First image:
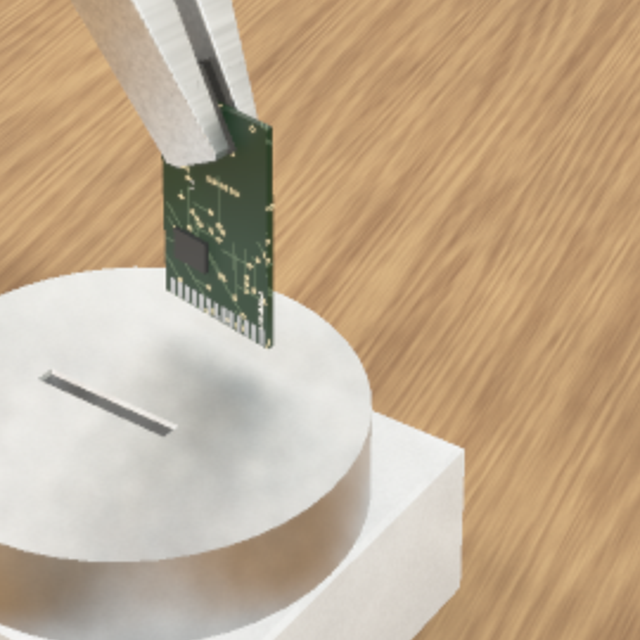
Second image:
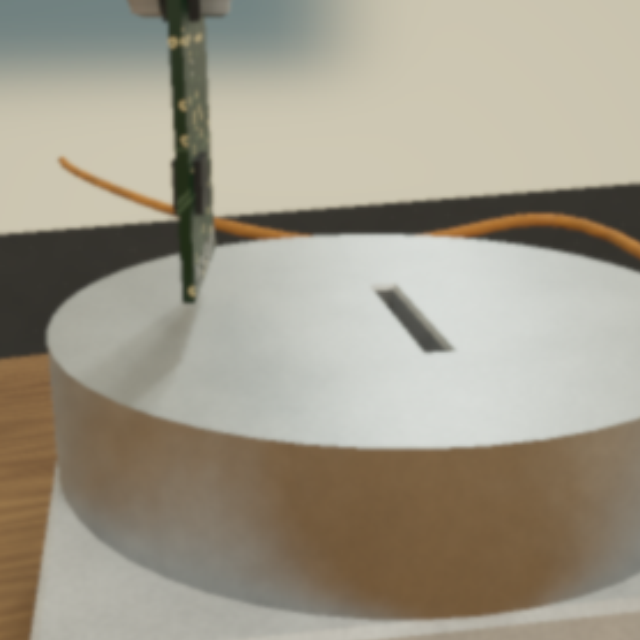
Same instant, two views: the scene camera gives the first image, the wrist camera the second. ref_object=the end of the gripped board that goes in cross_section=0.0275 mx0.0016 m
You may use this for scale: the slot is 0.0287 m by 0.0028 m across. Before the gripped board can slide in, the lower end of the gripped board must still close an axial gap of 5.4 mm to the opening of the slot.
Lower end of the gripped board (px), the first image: (218, 318)
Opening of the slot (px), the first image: (106, 402)
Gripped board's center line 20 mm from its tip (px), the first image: (217, 228)
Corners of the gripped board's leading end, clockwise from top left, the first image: (166, 291), (172, 287), (273, 347), (267, 350)
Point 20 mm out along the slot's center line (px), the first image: (100, 311)
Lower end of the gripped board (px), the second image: (200, 274)
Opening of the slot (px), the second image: (408, 314)
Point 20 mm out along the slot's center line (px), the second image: (411, 165)
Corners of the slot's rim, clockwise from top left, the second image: (373, 286), (392, 285), (450, 349), (427, 351)
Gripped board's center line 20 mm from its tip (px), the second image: (193, 122)
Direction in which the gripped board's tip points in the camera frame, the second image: [0.02, 0.96, 0.28]
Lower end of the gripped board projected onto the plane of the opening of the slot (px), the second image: (201, 313)
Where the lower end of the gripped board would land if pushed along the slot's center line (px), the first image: (219, 341)
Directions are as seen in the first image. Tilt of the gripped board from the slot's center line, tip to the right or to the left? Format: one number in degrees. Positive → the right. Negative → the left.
-0.8
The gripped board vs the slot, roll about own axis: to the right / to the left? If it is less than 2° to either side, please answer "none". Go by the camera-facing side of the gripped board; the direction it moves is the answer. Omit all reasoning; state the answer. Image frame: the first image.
Left
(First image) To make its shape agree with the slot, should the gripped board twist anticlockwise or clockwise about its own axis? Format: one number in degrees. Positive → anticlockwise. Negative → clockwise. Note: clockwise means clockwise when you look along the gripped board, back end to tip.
9.4
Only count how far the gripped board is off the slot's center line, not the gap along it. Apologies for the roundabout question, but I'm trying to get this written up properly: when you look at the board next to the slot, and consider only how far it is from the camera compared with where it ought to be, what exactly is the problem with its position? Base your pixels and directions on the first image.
It's too far from the camera
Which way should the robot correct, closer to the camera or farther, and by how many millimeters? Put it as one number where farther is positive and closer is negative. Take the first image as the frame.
-17.2 mm
